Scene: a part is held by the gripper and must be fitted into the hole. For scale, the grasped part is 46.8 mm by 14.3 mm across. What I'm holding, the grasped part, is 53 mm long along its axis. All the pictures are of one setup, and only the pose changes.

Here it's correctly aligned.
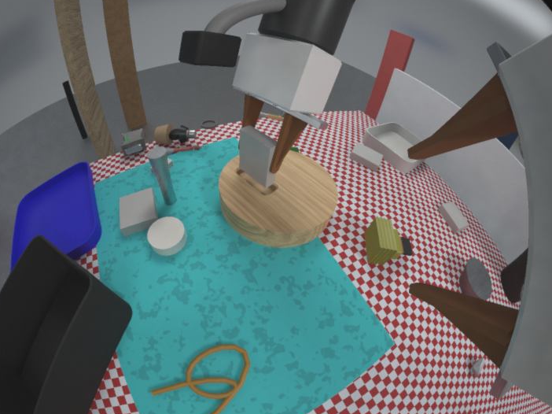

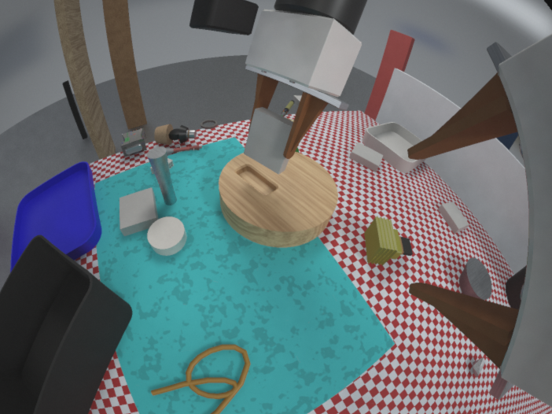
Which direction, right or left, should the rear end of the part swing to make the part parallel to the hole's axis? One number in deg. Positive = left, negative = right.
10
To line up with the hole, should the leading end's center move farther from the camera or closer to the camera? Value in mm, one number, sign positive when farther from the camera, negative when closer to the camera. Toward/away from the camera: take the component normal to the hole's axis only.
5.5
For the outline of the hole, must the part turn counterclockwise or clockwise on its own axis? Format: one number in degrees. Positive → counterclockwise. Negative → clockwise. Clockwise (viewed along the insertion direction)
-12
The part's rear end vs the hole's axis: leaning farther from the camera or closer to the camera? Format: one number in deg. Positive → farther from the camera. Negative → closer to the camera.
6
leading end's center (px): (264, 161)
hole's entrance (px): (255, 178)
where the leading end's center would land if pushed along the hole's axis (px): (261, 182)

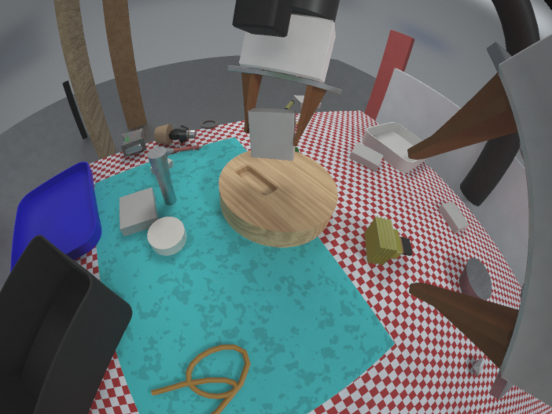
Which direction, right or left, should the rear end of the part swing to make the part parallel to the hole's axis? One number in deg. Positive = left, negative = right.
-8
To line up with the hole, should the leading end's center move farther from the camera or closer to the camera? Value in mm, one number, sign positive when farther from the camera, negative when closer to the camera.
-7.4
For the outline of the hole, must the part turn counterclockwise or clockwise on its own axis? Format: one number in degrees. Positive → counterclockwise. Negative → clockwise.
-33
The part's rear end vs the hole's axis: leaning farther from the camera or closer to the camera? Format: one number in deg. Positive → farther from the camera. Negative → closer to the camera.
9
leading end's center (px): (272, 156)
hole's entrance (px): (255, 178)
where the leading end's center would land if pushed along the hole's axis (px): (270, 176)

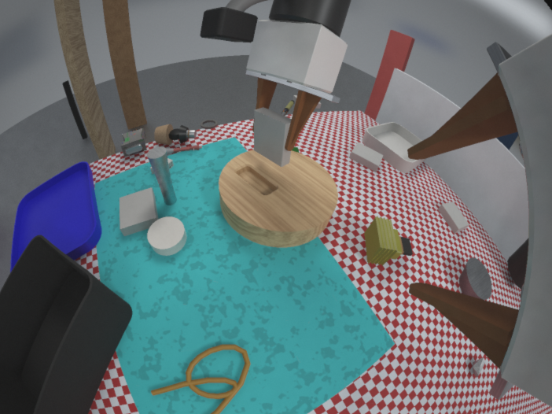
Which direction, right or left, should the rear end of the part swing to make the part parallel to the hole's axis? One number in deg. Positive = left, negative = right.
-3
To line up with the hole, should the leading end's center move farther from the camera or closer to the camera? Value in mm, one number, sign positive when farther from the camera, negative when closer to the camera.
-19.0
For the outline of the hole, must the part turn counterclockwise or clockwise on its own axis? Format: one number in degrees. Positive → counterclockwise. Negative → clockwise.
0
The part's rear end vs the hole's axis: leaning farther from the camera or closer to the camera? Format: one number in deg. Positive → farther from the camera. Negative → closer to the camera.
2
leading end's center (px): (271, 156)
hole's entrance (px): (255, 178)
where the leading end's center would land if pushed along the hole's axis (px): (269, 169)

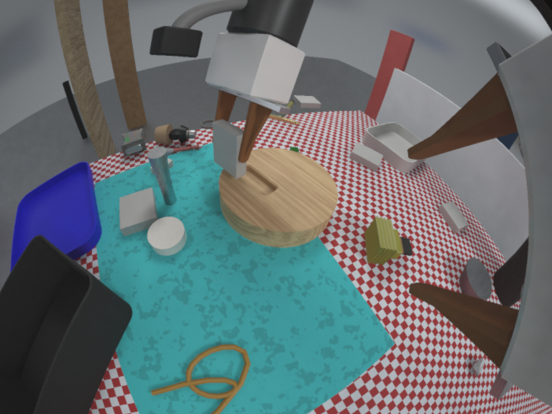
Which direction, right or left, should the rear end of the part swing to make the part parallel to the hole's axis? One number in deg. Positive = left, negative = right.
1
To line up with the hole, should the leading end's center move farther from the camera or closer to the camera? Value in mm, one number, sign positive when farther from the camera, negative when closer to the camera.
-11.5
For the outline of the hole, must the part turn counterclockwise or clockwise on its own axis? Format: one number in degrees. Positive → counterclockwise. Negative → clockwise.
1
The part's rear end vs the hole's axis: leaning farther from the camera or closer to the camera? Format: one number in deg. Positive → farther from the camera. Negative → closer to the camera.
5
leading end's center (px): (229, 167)
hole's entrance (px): (255, 178)
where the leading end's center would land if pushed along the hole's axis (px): (229, 171)

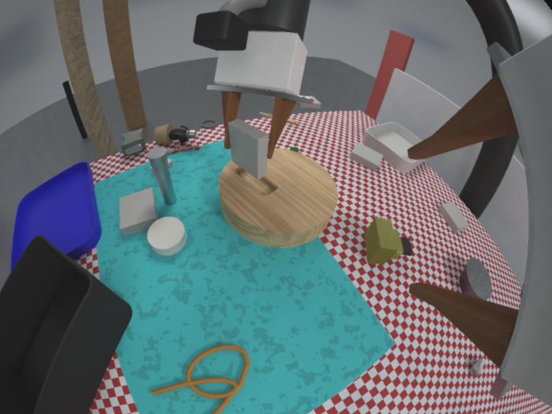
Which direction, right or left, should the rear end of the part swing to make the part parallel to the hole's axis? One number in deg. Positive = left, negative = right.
-4
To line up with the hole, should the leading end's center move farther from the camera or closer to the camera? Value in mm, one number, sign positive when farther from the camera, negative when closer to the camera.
-6.9
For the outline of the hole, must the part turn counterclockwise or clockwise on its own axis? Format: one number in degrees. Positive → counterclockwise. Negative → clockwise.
-1
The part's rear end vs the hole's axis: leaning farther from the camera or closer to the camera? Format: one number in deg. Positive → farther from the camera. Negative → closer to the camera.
-2
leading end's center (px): (248, 167)
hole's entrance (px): (255, 178)
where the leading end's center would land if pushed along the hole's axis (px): (248, 174)

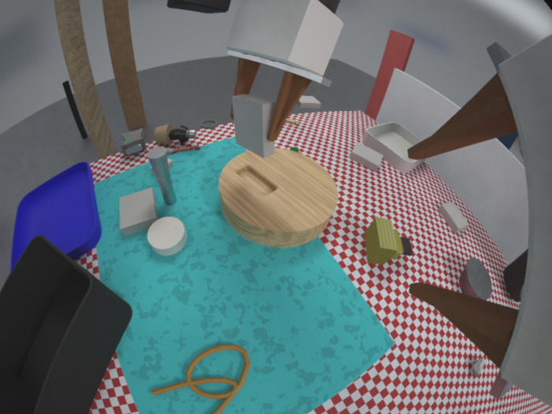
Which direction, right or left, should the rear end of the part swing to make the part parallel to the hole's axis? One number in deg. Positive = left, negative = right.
-6
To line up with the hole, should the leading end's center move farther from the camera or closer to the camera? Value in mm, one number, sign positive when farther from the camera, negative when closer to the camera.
4.5
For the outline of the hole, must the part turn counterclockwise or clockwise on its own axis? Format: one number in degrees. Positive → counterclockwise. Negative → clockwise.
3
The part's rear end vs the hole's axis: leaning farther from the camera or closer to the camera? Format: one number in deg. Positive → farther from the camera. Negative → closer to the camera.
7
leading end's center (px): (254, 148)
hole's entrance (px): (255, 178)
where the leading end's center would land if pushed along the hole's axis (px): (252, 180)

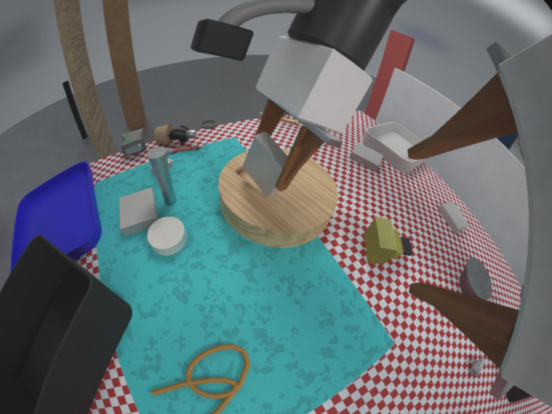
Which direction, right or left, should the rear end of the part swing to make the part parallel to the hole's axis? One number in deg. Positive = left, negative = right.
13
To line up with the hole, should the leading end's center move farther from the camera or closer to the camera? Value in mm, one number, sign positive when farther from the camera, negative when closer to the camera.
11.0
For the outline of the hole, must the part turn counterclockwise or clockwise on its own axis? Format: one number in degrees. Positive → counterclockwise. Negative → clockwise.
0
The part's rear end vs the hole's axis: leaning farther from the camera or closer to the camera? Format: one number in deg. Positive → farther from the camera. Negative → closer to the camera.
-15
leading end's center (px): (259, 179)
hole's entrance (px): (255, 178)
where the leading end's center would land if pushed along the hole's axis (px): (258, 185)
